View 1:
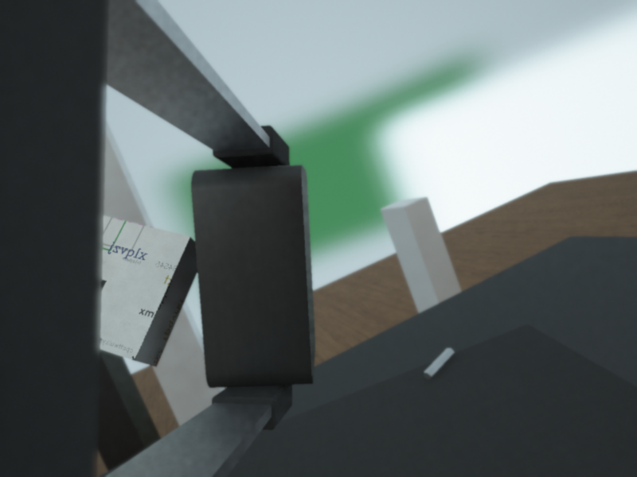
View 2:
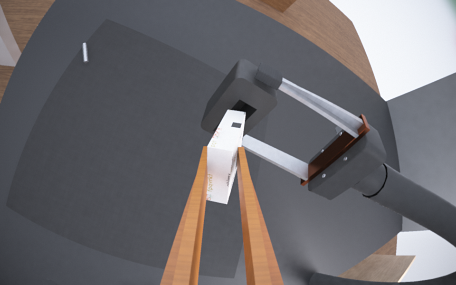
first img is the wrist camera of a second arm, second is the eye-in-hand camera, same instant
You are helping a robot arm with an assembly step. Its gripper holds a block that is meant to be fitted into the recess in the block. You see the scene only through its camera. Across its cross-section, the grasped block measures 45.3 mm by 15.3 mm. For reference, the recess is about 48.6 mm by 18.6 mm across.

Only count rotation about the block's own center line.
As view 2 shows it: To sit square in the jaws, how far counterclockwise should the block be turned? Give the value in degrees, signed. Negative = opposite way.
3
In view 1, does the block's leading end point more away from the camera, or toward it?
toward
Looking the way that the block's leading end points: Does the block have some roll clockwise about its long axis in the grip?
yes
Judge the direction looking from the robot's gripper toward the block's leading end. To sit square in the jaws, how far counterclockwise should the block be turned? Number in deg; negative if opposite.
3
